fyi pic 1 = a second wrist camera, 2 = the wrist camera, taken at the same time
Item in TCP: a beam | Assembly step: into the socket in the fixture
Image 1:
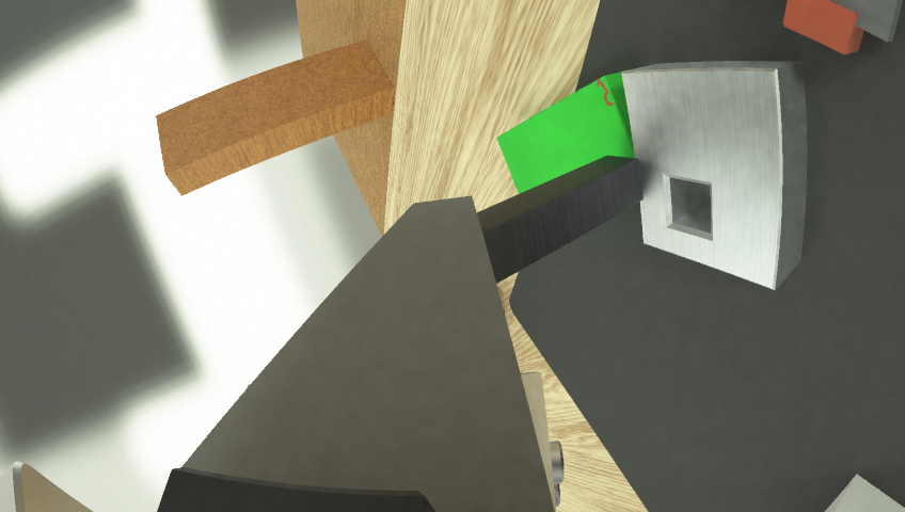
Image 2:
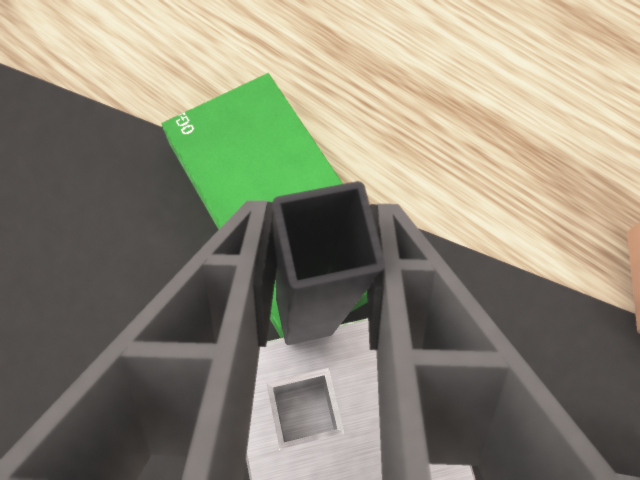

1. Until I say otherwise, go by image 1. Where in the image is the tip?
[624, 177]
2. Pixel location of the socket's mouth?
[687, 206]
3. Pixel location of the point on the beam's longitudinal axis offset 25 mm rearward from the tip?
[577, 201]
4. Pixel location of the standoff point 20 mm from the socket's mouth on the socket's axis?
[648, 229]
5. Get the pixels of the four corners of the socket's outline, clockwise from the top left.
[666, 178], [707, 186], [708, 235], [669, 224]
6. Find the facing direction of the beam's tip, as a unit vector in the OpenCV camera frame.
[0.83, -0.39, 0.40]
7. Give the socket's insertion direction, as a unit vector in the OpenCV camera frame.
[0.87, -0.39, 0.31]
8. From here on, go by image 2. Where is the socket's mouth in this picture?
[304, 407]
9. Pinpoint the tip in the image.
[304, 316]
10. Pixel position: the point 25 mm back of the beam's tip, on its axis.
[308, 302]
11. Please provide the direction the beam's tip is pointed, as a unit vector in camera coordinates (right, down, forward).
[-0.06, 0.26, 0.96]
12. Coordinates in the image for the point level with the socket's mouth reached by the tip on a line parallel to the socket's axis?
[304, 316]
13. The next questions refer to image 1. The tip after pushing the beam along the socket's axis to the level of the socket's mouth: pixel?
[626, 176]
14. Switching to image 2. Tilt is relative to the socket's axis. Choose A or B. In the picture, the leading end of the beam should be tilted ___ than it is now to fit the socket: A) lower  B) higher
A
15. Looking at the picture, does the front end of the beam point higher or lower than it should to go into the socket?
higher
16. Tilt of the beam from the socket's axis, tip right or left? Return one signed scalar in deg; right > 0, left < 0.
-2
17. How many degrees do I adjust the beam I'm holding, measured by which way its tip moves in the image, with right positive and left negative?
2°
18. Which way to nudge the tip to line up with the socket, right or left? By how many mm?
right, 0.3 mm
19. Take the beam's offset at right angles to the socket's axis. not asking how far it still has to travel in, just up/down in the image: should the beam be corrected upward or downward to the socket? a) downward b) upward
a
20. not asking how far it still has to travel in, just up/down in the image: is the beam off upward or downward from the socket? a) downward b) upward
b
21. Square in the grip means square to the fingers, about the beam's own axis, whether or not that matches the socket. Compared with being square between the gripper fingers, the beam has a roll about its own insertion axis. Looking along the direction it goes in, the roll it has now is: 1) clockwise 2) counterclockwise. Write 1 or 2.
2
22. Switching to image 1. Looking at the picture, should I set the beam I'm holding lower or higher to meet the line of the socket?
lower
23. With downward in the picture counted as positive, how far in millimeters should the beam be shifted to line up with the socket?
+18.0 mm
